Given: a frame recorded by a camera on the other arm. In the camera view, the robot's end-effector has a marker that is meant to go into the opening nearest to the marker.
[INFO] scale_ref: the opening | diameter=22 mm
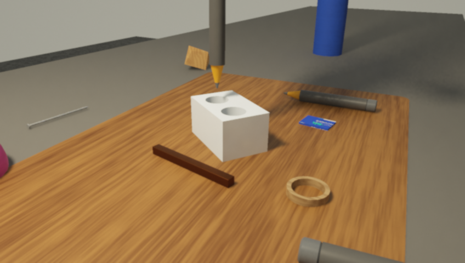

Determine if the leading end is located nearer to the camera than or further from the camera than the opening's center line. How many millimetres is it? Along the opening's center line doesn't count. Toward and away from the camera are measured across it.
Hard to tell from this view: somewhere between 4.0 mm nearer and 9.0 mm further. I'd look again from closer, or from another side.
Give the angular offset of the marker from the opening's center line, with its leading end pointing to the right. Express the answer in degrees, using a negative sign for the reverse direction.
-1
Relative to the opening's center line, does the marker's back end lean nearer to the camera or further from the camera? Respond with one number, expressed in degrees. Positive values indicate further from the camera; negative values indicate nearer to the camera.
+4
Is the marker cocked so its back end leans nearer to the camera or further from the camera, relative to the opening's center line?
further
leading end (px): (217, 88)
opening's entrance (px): (217, 99)
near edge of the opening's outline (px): (217, 103)
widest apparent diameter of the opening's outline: 24 px
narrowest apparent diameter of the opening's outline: 8 px
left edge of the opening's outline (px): (205, 99)
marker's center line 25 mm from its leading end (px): (217, 60)
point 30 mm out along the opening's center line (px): (216, 67)
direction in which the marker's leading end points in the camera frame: [-0.02, 0.94, 0.35]
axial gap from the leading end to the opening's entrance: 10.5 mm
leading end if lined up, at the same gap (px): (216, 88)
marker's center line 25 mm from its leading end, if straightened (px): (216, 61)
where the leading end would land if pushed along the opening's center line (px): (217, 99)
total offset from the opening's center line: 1.9 mm
